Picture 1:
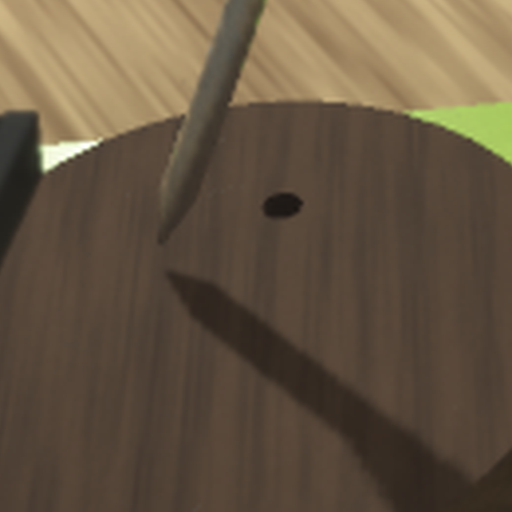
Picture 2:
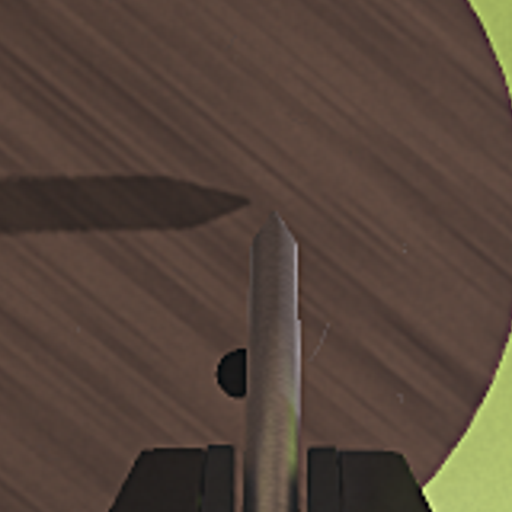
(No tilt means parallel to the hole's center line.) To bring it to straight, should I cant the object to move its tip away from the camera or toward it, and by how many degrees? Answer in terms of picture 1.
Tip away from the camera, 13°

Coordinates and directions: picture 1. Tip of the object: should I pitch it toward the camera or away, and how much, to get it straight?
Away, 13°

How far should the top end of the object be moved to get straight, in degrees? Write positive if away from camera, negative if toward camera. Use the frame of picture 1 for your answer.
-13°

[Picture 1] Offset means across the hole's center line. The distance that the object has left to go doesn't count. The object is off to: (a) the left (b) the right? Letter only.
a

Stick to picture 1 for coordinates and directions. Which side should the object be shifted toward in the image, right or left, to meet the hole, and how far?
Right, 15 mm

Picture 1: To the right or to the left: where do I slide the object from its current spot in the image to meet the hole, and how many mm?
To the right, 15 mm

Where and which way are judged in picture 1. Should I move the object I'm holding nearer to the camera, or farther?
I should move it farther.

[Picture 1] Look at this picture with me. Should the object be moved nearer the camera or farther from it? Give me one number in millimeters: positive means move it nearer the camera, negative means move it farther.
-5 mm

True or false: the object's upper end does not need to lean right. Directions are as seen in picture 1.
true
